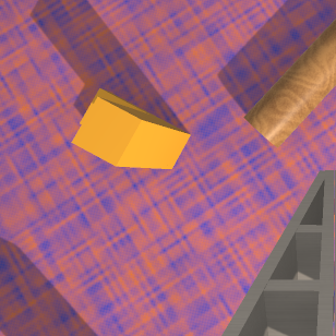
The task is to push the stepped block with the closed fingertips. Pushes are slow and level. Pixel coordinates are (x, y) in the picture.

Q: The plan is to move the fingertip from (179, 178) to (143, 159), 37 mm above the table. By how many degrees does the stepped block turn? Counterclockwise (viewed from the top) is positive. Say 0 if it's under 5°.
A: -7
